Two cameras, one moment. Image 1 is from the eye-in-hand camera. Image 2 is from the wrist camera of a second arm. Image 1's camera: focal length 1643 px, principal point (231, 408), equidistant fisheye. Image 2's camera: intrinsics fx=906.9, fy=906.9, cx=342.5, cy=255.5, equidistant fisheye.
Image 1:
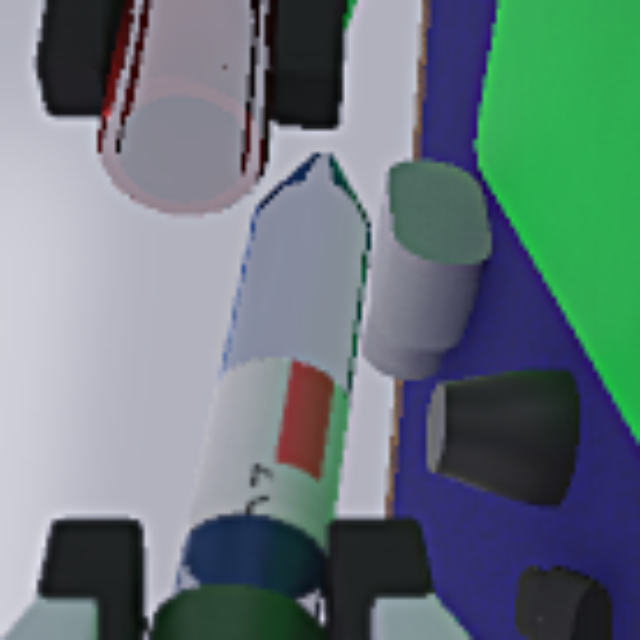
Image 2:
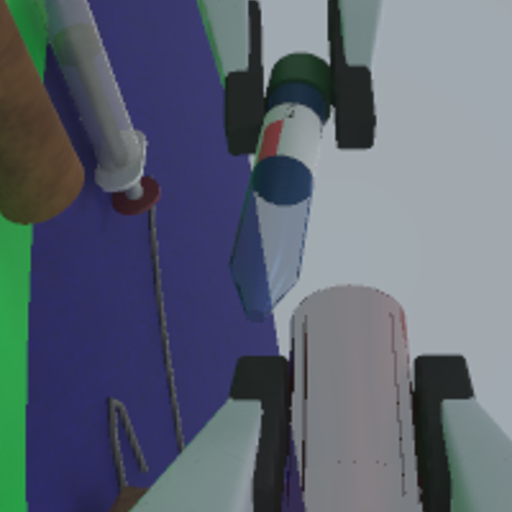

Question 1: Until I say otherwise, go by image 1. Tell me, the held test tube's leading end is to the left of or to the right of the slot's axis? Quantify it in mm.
13.2 mm right

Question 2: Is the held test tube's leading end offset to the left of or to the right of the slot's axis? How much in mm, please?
13.2 mm right

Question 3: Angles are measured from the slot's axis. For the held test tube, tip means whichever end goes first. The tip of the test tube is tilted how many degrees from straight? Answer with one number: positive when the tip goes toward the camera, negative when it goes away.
+2°

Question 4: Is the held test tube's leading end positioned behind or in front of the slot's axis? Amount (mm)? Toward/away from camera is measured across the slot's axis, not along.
0.8 mm in front
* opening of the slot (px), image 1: (182, 150)
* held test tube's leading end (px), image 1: (322, 163)
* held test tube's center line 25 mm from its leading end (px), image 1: (291, 349)
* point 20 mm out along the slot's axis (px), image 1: (164, 287)
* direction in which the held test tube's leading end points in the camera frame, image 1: [0.14, -0.72, 0.68]
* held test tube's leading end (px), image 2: (255, 316)
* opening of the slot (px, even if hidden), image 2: (348, 322)
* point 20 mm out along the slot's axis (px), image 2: (345, 226)
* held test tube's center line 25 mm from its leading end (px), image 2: (277, 205)
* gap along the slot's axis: 1.4 mm
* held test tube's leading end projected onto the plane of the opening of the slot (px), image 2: (255, 323)
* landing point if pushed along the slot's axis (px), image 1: (323, 154)

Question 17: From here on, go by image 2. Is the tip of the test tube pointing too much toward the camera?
Yes

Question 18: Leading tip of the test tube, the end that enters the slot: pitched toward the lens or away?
Toward the lens
